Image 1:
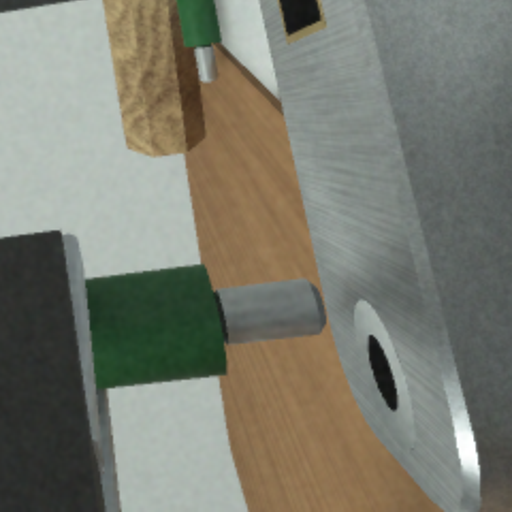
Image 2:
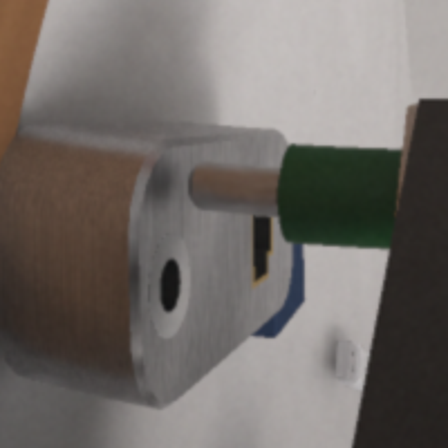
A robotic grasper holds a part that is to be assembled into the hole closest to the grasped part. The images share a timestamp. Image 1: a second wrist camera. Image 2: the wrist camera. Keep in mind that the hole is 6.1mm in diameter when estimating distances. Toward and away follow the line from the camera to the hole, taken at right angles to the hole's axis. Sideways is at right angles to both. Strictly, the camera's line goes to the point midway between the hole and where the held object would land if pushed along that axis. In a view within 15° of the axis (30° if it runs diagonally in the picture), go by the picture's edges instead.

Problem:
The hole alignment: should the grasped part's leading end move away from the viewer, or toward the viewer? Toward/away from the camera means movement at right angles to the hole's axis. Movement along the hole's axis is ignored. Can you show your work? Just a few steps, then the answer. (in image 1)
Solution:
Image 1: leading end at (319, 304), hole at (382, 371)
Image 2: leading end at (194, 184), hole at (170, 285)
Let g be the gap along the axis, d the offset away from image 1's camera, and s the offset downward in image 1
s ≈ -6.3 mm
In image 1 it looks 4.0 mm out along the axis: 0.97 g + 0.26 d + 0.01 s = 4.0
In image 2 it looks -11.6 mm across the axis (down is positive): -0.85 d + 0.52 s = -11.6
Solving: g = 1.6 mm, d = 9.8 mm
Answer: toward
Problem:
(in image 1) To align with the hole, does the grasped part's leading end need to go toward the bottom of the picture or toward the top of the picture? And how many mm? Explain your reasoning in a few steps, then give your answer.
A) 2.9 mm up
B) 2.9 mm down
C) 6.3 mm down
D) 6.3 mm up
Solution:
Leading end at (319, 304), hole at (382, 371)
Gap along the axis ≈ 1.6 mm
Pushed straight in, it lands at (334, 303)
Its miss has a component of 74.4 px toward the top of the picture
Scale that way ≈ 11.84 px/mm
Offset = 74.4 / 11.84 = 6.3 mm
Answer: C
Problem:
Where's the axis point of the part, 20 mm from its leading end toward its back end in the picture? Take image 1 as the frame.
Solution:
(130, 327)
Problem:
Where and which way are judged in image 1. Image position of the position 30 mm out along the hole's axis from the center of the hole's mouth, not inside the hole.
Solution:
(50, 408)
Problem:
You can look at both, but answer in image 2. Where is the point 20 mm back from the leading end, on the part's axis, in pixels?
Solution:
(374, 198)
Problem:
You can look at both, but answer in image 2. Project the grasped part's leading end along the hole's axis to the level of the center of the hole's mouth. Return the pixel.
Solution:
(180, 182)
